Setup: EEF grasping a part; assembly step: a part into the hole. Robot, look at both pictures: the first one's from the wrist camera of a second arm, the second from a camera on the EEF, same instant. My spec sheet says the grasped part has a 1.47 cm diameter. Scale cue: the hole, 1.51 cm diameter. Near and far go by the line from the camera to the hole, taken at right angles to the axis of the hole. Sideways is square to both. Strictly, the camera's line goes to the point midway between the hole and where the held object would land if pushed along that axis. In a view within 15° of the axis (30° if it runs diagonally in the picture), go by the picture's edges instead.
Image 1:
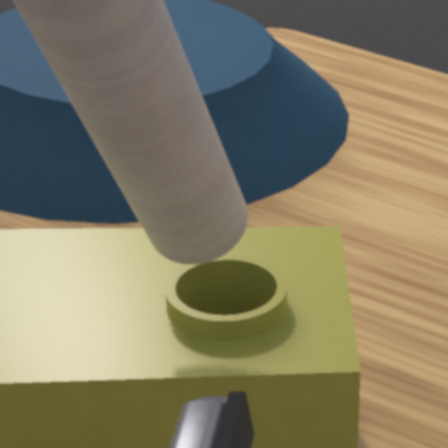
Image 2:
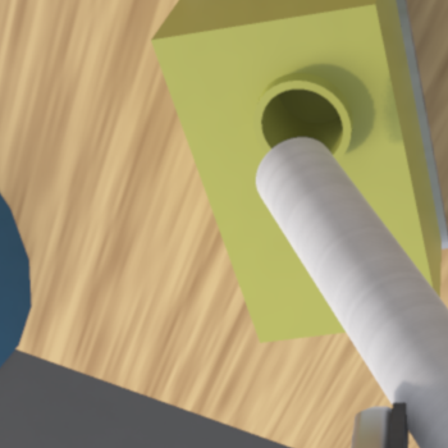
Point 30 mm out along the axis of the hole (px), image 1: (217,102)

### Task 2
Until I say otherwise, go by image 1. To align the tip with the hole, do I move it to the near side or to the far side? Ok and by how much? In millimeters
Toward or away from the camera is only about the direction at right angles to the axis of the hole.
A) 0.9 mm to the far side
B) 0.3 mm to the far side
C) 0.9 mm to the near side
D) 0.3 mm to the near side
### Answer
C

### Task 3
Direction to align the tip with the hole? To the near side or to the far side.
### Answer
Near side
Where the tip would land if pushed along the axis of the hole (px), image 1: (201,284)
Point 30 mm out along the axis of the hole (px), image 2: (278,209)

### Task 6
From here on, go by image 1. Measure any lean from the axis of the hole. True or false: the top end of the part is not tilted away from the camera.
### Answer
True

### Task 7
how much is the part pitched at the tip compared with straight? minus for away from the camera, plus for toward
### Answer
-26°
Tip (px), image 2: (295,174)
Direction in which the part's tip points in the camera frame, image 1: [0.04, 0.43, 0.90]
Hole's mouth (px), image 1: (226,286)
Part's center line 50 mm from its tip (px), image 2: (419,353)
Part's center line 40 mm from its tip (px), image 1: (107,35)
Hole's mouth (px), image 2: (302,127)
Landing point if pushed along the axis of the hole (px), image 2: (303,146)
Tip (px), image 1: (197,220)

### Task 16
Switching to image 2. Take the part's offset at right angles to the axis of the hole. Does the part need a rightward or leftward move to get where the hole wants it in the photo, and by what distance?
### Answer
Leftward, 1.2 mm

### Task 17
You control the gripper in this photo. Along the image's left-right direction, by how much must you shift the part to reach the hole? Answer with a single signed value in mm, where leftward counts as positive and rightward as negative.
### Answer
+1.2 mm
